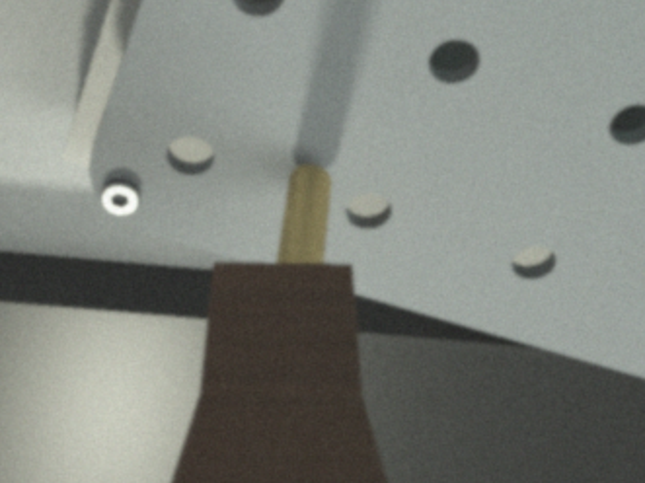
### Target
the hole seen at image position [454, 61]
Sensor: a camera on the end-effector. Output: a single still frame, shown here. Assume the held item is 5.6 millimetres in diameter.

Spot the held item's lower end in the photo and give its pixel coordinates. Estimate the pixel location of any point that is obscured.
(310, 178)

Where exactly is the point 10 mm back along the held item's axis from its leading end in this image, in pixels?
(304, 226)

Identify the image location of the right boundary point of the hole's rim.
(480, 58)

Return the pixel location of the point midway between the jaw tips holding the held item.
(281, 346)

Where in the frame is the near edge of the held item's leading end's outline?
(308, 165)

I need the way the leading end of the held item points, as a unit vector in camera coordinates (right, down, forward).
[0.10, -0.61, 0.79]

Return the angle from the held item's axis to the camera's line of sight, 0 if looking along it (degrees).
37

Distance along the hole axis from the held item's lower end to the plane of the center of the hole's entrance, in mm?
1.3 mm

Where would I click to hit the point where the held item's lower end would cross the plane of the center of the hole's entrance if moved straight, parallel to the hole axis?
(310, 171)

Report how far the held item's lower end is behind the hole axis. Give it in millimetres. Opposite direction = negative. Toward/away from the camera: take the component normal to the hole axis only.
14.2

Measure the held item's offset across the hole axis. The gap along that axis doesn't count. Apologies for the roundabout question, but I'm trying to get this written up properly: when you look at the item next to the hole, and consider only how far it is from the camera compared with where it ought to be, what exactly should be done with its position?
Move it closer to the camera

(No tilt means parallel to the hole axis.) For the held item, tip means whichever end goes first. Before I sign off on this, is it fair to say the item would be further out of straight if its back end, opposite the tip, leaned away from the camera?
No

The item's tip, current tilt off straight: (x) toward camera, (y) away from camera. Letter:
y

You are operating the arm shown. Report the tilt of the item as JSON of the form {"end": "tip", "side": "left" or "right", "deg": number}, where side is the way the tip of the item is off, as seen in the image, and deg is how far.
{"end": "tip", "side": "right", "deg": 5}

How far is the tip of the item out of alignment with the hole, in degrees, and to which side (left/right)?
5 degrees, right
